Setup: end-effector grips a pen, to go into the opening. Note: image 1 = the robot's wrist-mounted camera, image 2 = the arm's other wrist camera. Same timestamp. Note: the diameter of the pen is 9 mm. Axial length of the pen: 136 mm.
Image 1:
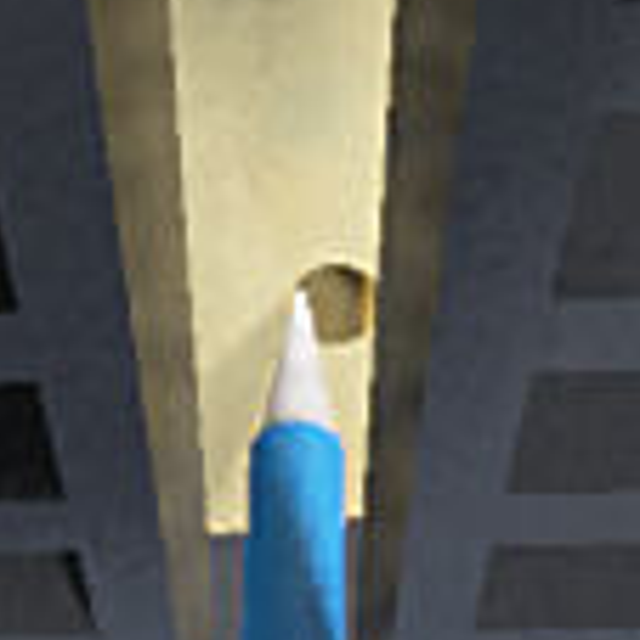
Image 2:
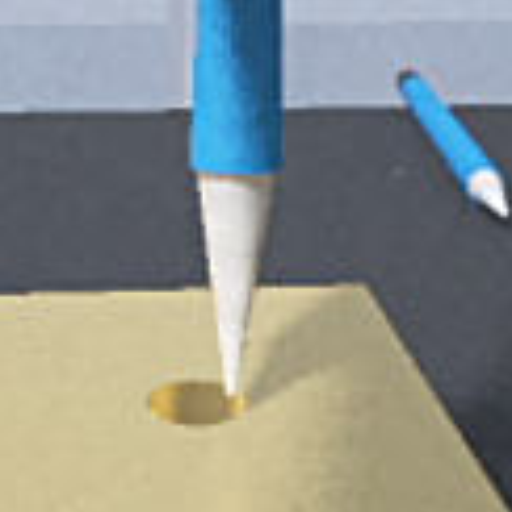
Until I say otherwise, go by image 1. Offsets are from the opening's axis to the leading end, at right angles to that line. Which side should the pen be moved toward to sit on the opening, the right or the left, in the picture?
right
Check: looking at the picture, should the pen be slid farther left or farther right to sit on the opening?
Farther right
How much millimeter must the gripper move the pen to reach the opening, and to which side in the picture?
3.5 mm to the right
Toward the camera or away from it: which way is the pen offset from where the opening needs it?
Toward
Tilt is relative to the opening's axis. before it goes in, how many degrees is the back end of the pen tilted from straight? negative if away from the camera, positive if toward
-8°
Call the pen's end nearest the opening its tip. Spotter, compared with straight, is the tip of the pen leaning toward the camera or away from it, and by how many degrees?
Toward the camera, 8°
